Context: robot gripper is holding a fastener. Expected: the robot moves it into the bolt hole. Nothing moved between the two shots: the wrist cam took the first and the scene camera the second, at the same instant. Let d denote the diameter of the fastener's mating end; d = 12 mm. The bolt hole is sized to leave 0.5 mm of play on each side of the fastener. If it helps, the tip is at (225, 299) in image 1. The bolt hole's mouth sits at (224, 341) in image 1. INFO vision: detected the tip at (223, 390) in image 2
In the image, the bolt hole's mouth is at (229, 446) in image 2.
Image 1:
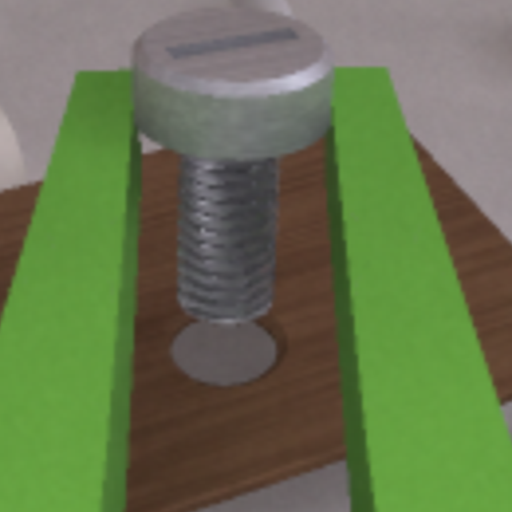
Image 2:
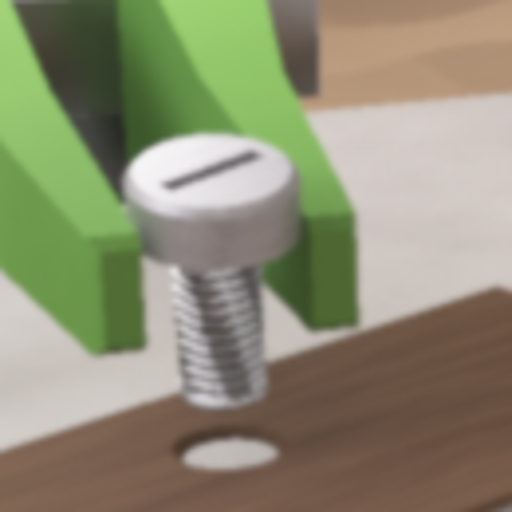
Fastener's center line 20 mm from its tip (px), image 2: (216, 262)
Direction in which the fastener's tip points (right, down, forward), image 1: [-0.03, 0.91, 0.41]
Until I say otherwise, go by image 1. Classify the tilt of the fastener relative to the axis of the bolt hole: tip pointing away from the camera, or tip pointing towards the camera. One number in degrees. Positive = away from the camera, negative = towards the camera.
-9
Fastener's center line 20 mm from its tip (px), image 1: (230, 151)
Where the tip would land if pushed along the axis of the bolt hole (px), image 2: (227, 443)
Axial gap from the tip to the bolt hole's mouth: 7.8 mm
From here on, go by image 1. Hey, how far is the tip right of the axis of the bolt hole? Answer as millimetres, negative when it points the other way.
0.0
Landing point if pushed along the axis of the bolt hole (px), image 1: (224, 348)
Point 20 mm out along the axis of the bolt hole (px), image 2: (219, 309)
